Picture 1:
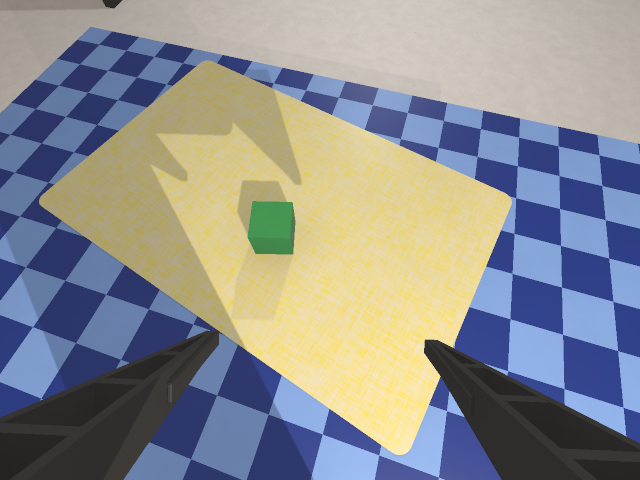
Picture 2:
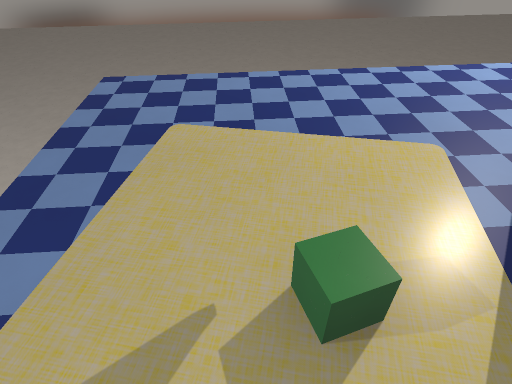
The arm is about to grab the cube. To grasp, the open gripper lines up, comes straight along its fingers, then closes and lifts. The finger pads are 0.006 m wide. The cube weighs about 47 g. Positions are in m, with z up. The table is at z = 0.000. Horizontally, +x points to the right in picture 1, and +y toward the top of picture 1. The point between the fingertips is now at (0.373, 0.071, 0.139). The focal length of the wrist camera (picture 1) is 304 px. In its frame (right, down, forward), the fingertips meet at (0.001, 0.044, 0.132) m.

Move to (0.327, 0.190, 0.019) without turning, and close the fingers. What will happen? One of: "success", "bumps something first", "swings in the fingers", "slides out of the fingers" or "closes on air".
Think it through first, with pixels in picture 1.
Open fingertips: (226, 226) and (319, 229)
Their height above the table: 0.019 m
Way in: clear.
The fingers overlap it by 0.023 m from their tips.
Width at the pads: 0.036 m
Once gripped, the pads press on it head-on.
Weight: about 47 g
Center of mass: (273, 228)
The pads can hold that.
Answer: success

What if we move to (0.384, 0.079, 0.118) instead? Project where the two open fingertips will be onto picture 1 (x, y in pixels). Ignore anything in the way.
(255, 327) and (431, 334)

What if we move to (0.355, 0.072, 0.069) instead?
(223, 350) and (362, 356)
